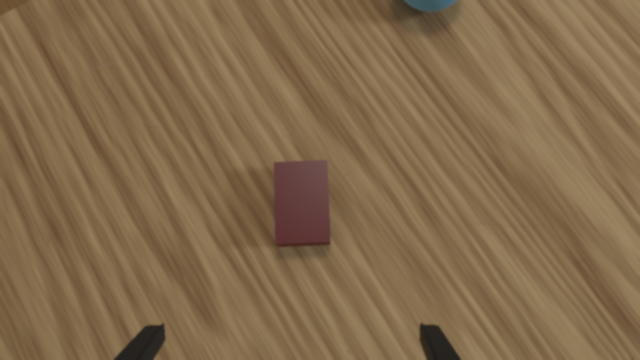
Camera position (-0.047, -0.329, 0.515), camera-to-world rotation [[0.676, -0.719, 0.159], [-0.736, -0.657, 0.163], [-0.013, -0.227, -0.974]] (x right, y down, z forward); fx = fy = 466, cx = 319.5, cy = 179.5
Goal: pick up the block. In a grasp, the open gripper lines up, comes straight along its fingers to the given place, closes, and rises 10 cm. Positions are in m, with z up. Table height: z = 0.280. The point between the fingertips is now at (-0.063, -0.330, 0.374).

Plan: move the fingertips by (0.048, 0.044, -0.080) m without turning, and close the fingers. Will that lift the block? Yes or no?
Yes

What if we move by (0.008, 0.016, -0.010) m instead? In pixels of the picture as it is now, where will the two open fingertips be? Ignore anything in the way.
(160, 273) and (392, 272)

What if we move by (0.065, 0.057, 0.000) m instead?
(190, 61) and (413, 59)
